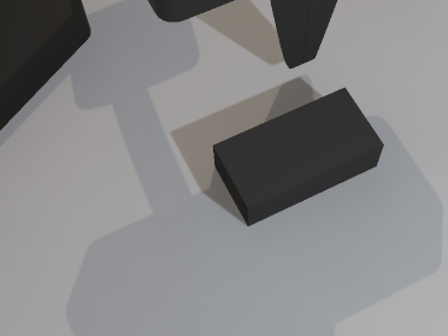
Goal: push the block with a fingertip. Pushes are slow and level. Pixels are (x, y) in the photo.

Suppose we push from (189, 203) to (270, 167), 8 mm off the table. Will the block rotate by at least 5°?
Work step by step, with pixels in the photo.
In the photo, it goes mostly right.
The center of mass is at (297, 156).
The push's line passes through the center of mass.
Pushing right, through the center of mass, slides it with almost no turn.
Answer: No
